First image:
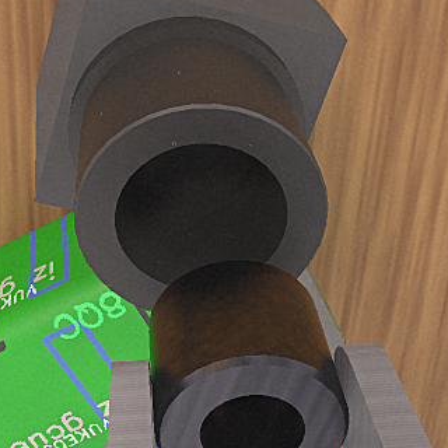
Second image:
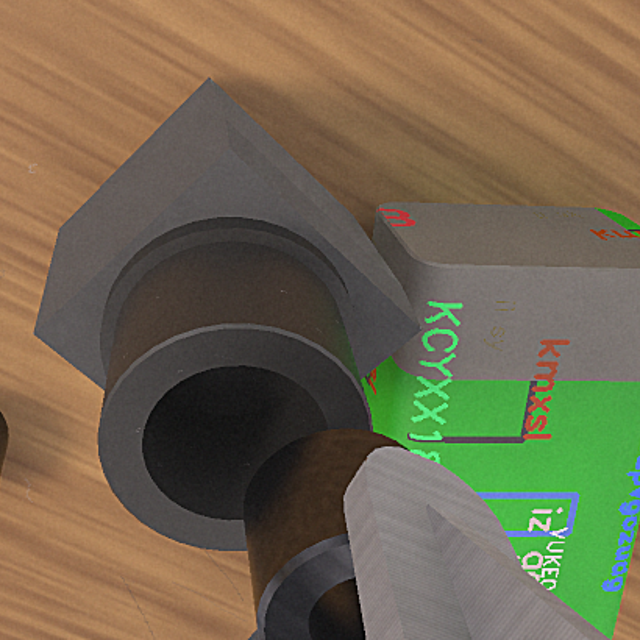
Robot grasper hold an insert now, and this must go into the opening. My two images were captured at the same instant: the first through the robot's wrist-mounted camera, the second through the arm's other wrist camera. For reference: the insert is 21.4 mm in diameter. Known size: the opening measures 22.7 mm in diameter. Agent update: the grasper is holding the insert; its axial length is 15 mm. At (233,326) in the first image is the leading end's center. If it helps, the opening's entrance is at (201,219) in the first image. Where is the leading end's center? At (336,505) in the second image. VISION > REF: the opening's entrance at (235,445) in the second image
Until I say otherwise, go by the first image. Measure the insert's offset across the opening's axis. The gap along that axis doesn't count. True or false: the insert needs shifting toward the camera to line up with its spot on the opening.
True
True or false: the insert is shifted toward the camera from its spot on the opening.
False
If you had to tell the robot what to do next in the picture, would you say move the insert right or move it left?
I'd say move it left.
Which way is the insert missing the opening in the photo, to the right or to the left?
It's missing it to the right.
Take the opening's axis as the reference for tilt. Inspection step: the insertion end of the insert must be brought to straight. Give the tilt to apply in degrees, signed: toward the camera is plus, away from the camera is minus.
-3°
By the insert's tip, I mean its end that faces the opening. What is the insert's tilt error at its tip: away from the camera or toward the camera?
The tip is off by 3° toward the camera.
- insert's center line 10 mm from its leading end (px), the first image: (245,394)
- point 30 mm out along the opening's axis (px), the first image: (233,410)
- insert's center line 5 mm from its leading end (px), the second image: (345,539)
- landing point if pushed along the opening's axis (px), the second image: (327,460)
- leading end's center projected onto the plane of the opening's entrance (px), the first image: (225,286)
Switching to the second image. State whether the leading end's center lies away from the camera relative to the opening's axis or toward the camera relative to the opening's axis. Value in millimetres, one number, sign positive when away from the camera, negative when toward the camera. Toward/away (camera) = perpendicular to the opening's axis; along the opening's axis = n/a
3.9
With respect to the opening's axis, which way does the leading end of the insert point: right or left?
left
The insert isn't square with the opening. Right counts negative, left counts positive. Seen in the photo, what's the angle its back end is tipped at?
-2°
